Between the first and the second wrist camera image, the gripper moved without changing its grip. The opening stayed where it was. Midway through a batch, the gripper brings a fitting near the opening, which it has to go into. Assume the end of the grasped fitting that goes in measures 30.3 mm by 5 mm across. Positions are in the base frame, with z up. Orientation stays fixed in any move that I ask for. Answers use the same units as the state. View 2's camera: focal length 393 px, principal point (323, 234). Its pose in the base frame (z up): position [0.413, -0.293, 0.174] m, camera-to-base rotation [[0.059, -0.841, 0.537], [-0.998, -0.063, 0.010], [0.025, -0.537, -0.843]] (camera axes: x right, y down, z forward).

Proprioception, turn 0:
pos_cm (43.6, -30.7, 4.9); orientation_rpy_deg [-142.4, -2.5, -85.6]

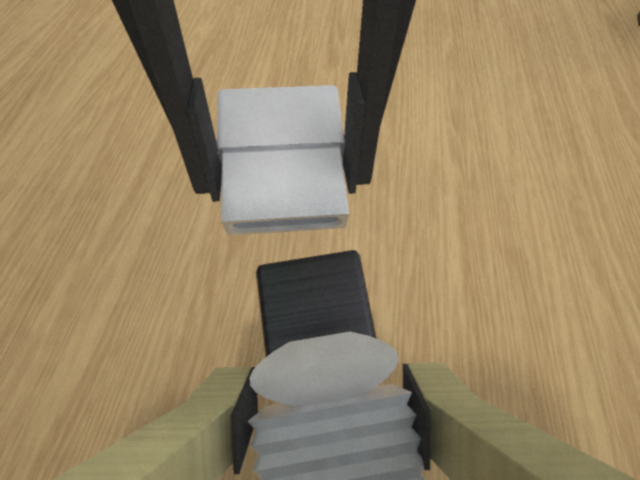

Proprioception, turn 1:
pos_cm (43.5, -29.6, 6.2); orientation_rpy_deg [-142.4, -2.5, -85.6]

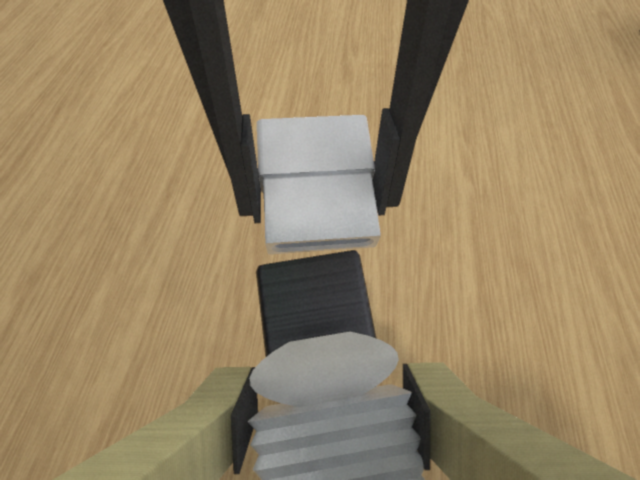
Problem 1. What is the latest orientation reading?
[-142.4, -2.5, -85.6]
